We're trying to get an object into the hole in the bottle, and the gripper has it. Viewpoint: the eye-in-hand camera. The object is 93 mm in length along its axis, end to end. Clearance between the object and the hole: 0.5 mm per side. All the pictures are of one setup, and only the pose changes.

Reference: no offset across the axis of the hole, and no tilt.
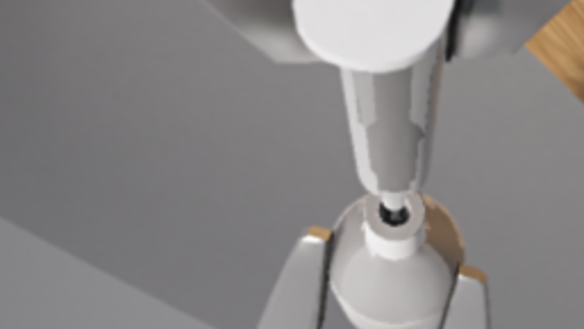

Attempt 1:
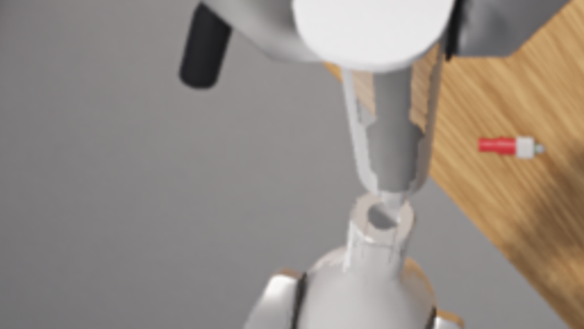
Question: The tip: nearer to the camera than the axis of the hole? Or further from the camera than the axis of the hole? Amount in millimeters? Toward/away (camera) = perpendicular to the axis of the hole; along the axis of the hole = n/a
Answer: Further, 0.3 mm
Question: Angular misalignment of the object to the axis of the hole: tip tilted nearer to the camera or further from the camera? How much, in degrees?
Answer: Further, 18 degrees
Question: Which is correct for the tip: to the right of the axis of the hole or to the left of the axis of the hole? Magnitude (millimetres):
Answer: Right, 1.4 mm
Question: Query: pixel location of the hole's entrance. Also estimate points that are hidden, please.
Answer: [383, 215]
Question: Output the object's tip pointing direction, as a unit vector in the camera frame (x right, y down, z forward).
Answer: [-0.04, 0.14, 0.99]

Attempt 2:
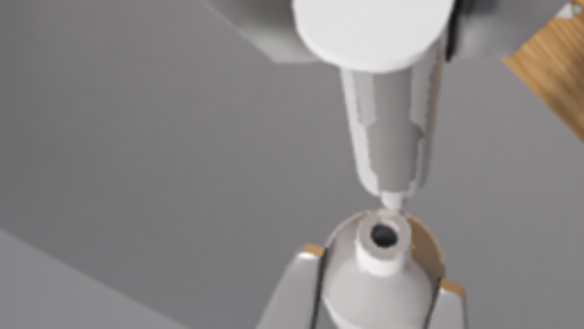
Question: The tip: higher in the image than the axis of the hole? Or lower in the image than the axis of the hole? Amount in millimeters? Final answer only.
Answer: Higher, 0.1 mm
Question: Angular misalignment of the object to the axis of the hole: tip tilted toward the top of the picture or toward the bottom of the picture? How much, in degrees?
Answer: 0 degrees
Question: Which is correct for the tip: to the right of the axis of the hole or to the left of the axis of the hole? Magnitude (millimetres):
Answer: Right, 1.3 mm
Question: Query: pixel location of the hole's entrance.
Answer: [385, 234]
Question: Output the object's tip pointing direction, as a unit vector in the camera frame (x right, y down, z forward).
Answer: [-0.04, 0.14, 0.99]

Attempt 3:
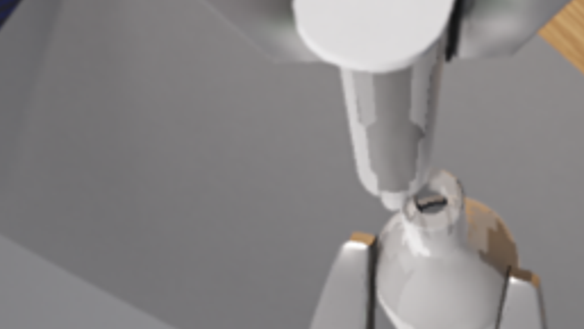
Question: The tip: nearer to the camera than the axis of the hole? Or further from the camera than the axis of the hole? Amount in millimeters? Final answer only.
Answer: Further, 1.8 mm
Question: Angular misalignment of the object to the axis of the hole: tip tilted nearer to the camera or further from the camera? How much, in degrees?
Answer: Further, 7 degrees
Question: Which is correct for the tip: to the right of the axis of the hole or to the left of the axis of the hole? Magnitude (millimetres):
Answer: Left, 6.3 mm
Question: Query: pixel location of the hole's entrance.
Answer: [431, 198]
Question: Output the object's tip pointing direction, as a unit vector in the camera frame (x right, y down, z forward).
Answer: [-0.04, 0.14, 0.99]

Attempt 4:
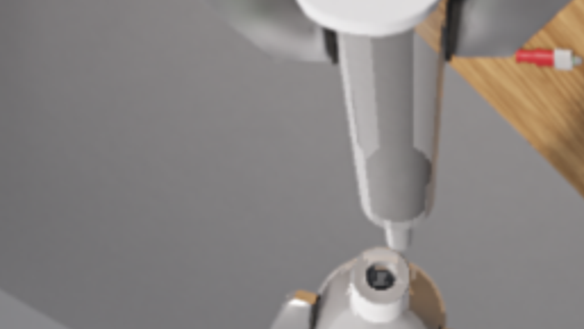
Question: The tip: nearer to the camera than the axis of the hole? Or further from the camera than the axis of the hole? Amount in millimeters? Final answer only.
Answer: Further, 2.0 mm
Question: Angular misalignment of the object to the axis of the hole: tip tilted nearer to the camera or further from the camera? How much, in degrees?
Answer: Nearer, 2 degrees
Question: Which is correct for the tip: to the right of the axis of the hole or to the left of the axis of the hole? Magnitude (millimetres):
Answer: Right, 3.0 mm
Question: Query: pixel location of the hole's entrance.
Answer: [381, 275]
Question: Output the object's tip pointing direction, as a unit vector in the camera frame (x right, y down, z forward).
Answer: [-0.02, 0.27, 0.96]

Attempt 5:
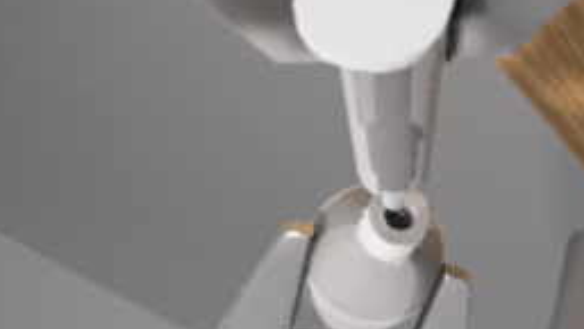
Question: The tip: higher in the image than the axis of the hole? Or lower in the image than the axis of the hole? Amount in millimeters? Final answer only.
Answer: Higher, 1.9 mm
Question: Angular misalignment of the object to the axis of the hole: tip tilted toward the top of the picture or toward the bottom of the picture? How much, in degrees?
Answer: Down, 2 degrees
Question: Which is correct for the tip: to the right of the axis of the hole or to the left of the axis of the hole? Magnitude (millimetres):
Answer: Left, 1.7 mm
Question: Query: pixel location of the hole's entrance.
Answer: [400, 214]
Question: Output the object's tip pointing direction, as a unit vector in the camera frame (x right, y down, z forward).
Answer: [-0.04, 0.14, 0.99]
